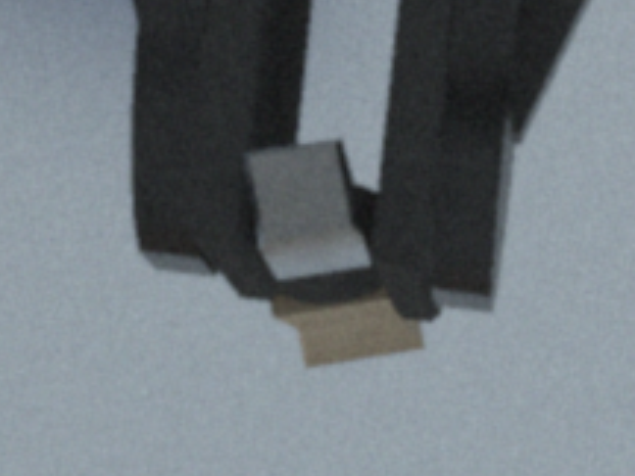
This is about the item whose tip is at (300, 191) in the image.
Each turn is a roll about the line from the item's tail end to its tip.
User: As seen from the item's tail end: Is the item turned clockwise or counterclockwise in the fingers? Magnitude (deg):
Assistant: clockwise, 17°

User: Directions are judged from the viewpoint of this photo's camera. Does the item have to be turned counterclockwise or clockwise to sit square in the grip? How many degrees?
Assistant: clockwise, 17°

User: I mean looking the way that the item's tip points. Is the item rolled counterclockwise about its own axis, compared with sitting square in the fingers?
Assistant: no

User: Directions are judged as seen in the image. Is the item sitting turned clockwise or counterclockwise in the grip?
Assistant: counterclockwise
